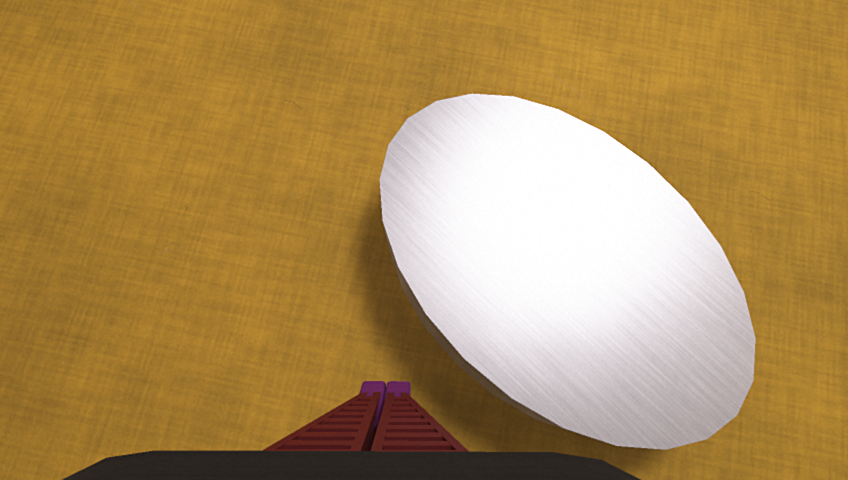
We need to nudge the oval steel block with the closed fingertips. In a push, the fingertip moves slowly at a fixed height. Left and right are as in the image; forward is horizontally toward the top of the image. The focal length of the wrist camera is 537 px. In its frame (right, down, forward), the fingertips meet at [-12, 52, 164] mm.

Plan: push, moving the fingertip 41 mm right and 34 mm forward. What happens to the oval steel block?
It slides along with almost no turn.
